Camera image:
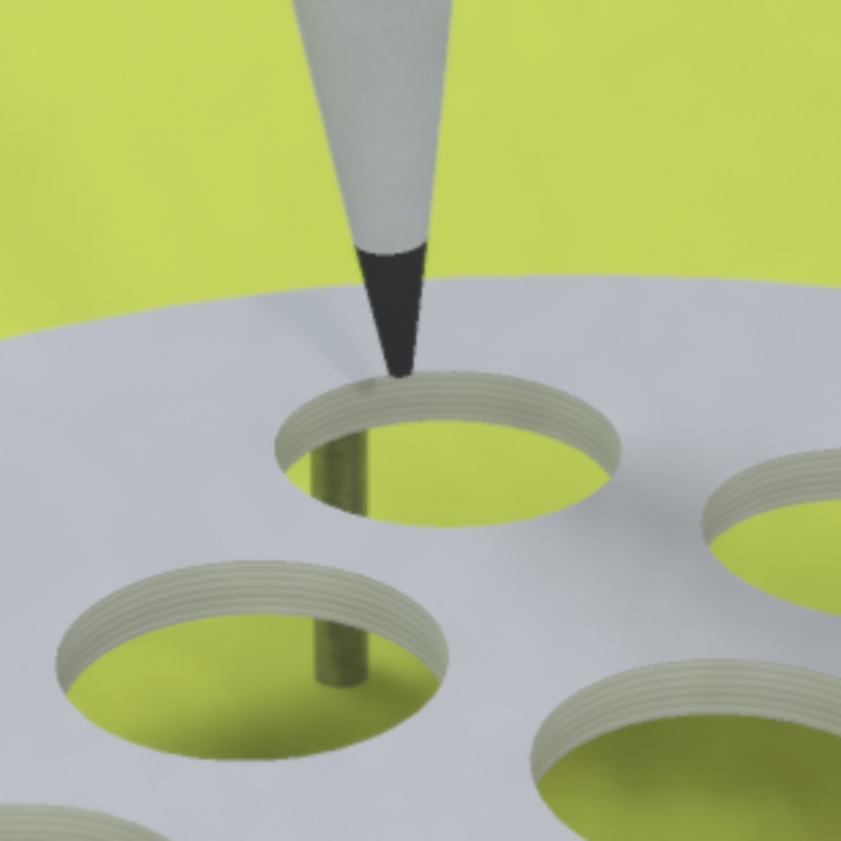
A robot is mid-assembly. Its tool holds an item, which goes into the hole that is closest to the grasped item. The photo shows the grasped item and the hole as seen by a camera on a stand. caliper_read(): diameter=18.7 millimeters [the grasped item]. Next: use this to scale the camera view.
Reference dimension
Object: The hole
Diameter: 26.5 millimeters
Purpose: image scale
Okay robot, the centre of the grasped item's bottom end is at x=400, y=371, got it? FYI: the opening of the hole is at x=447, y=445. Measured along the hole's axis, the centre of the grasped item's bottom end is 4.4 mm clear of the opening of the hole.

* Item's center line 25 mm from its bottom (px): x=377, y=53
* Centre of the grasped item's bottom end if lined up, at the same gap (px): x=448, y=392
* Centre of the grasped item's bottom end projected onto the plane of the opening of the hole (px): x=400, y=424
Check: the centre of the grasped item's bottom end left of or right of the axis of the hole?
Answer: Left
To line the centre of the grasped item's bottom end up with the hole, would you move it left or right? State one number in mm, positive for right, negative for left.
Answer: 3.7
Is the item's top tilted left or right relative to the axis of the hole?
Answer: Left
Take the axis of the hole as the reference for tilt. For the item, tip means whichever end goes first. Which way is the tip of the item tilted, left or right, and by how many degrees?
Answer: Right, 4 degrees
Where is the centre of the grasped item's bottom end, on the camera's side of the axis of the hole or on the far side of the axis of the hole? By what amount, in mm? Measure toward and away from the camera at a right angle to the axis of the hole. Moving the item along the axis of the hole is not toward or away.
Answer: Far side, 3.5 mm
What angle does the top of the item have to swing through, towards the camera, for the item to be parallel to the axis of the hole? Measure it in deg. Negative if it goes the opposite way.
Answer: -4
